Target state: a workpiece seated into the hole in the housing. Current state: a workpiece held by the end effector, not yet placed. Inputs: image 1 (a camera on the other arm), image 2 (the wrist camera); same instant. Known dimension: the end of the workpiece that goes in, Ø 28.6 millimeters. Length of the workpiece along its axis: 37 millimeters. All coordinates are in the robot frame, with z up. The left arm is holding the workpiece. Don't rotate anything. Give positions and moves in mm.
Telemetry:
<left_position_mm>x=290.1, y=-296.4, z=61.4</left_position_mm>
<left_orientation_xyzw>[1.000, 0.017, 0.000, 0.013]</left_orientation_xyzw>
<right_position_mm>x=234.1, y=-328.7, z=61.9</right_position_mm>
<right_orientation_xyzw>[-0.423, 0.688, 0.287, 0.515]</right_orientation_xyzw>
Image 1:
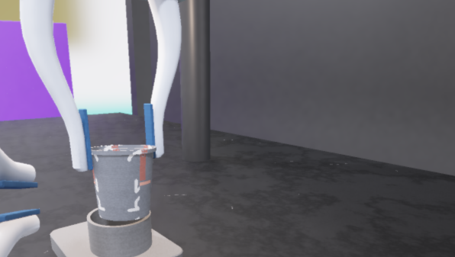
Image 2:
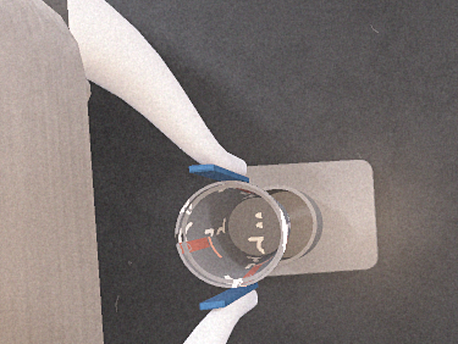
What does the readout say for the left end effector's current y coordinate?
-296.4
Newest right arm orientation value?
[-0.423, 0.688, 0.287, 0.515]
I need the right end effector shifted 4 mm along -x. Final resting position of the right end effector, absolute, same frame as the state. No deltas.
x=230.1, y=-328.7, z=61.9
